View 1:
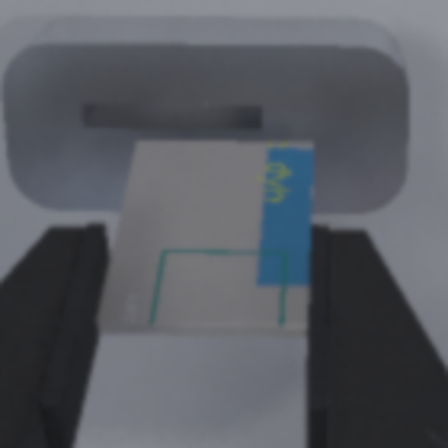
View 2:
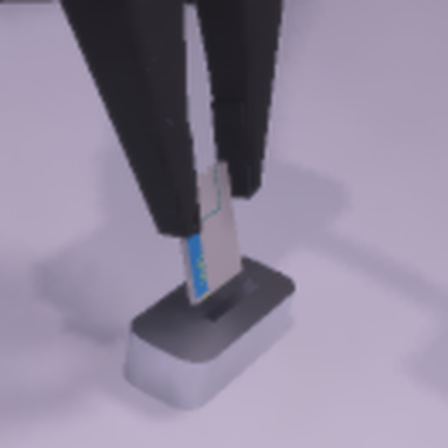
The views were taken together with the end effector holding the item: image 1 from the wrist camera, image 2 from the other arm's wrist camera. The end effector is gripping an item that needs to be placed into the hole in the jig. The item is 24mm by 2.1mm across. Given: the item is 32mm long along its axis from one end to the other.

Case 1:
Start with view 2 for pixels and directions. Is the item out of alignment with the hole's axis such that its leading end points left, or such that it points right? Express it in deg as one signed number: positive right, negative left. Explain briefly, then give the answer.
Leading end at (216, 286)
30 mm back along its center line: (200, 181)
If it were straight, that would be at (235, 190)
The difference has a component of 36.2 px left
At about 3.85 px/mm, that's 36.2 / 3.85 = 9.4 mm
Its back end leans asin(9.4 / 30) = 18° that way, so its leading end points right
So: 18

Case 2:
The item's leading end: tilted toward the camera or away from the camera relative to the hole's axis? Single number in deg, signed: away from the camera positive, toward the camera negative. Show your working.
If it were straight, the item would be seen about 58° from end-on
It's seen about 68° from end-on
Its back end leans 68 - 58 = 10° away from the camera, so its leading end points toward the camera
So: -10

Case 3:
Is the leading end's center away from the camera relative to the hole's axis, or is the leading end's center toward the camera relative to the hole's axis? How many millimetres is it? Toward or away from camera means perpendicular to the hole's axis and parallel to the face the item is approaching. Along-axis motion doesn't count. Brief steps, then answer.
View 2: leading end at (216, 286), hole at (231, 300)
View 1: leading end at (226, 146), hole at (171, 116)
Let g be the gap along the axis, d the offset away from view 2's camera, and s the offset to the right in view 2
s ≈ -4.8 mm
In view 2 it looks 2.9 mm out along the axis: 0.84 g + 0.54 d = 2.9
In view 1 it looks 8.3 mm across the axis (right is positive): -0.67 d - 0.74 s = 8.3
Solving: g = 8.0 mm, d = -7.1 mm
So: 7.1 mm toward

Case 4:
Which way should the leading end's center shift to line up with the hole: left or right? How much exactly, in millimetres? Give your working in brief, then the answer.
Leading end at (216, 286), hole at (231, 300)
Gap along the axis ≈ 8.0 mm
Pushed straight in, it lands at (212, 311)
Its miss has a component of 17.3 px left
Scale that way ≈ 3.61 px/mm
Offset = 17.3 / 3.61 = 4.8 mm
So: 4.8 mm right

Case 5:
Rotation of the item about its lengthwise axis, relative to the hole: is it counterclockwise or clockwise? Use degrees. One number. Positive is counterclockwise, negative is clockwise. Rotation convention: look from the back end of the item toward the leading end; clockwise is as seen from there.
0

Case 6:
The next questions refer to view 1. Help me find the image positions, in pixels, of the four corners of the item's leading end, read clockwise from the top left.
(137, 139), (314, 141), (314, 153), (138, 151)

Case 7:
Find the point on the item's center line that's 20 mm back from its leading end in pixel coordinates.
(212, 253)

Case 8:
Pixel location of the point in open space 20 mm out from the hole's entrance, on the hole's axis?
(149, 169)

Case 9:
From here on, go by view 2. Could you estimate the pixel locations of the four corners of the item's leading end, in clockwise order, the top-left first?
(190, 304), (235, 270), (242, 270), (196, 304)

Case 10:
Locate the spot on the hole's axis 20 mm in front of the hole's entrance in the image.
(244, 239)

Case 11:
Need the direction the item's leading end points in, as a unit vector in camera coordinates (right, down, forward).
[0.21, 0.88, 0.44]

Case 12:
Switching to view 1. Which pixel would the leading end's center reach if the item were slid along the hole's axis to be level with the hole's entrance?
(231, 126)

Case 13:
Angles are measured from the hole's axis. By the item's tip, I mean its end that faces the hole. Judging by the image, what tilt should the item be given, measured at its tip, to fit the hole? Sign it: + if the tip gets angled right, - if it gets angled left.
6°

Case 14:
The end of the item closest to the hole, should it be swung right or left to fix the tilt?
It should be swung right.
